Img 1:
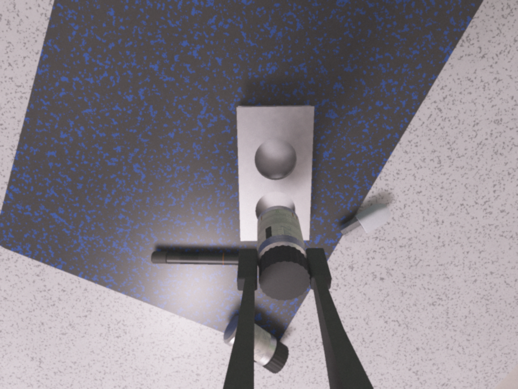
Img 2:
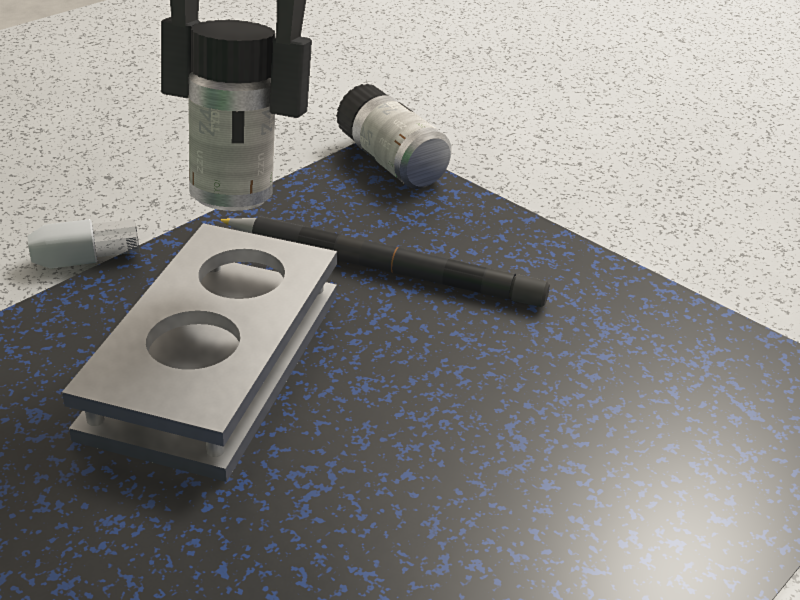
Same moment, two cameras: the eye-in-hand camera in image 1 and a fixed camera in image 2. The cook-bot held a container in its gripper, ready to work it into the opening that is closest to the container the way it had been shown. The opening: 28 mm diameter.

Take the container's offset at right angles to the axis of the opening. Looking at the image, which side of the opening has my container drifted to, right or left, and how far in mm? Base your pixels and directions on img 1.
Right, 1 mm

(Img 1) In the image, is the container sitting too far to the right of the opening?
Yes

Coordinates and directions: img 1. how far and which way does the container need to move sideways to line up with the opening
1 mm left

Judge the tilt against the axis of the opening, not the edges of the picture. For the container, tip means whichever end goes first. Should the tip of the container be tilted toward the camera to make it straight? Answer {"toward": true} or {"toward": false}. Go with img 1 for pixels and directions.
{"toward": false}

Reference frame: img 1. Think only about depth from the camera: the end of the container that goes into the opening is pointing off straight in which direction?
Toward the camera

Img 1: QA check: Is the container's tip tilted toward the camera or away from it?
The tip is tilted 10° toward the camera.

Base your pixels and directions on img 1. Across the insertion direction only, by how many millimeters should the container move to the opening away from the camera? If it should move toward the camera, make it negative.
+5 mm

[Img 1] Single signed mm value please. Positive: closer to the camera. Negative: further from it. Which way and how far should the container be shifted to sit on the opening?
-5
